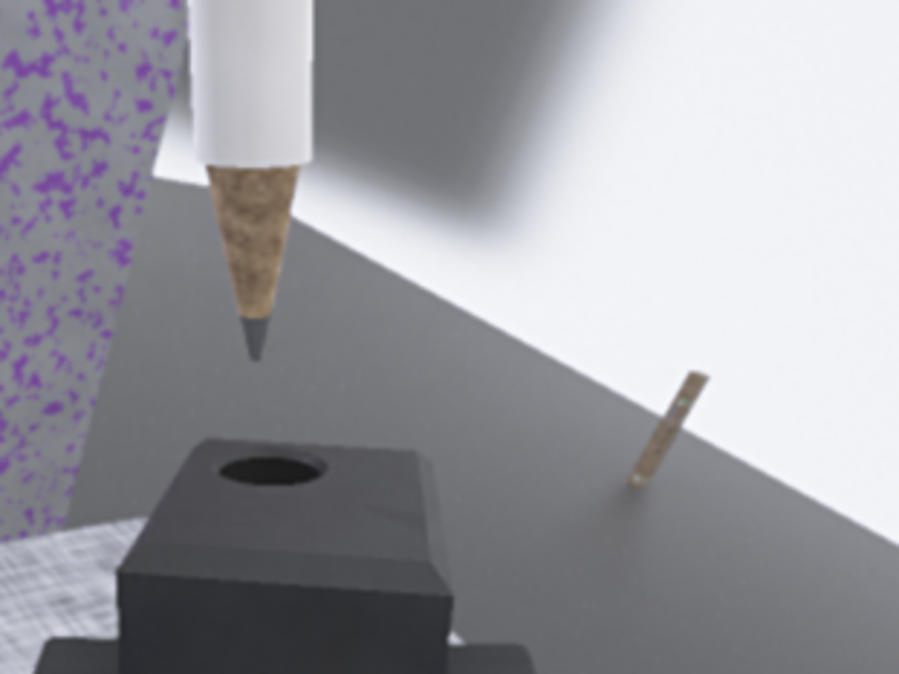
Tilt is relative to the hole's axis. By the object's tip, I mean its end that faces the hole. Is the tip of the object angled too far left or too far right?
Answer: Too far right
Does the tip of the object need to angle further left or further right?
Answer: Further left
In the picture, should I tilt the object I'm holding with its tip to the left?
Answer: Yes
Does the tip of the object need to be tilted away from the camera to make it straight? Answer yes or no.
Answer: no
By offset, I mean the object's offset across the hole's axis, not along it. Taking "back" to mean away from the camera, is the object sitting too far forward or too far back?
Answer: too far forward
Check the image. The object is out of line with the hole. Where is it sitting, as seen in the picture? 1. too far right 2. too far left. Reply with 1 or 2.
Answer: 2
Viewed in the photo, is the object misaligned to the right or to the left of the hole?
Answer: Left
